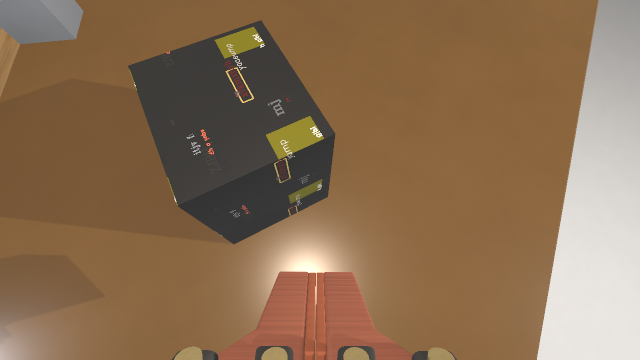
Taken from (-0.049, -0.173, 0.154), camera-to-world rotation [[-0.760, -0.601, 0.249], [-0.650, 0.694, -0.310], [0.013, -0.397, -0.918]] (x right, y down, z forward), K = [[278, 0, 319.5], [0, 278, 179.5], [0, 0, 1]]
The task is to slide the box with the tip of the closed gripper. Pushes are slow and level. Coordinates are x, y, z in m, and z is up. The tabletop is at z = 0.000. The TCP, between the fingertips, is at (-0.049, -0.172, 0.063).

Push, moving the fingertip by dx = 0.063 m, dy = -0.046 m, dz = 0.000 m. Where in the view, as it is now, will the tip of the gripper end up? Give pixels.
(274, 100)

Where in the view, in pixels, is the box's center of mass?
(246, 143)

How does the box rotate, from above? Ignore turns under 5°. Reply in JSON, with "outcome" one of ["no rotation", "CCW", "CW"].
{"outcome": "CCW"}

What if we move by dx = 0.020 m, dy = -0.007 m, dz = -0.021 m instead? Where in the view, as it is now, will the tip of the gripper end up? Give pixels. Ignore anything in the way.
(288, 251)

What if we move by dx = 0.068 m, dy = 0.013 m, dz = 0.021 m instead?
(100, 167)

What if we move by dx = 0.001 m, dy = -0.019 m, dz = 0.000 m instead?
(351, 251)

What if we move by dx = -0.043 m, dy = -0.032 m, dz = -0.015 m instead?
(468, 312)
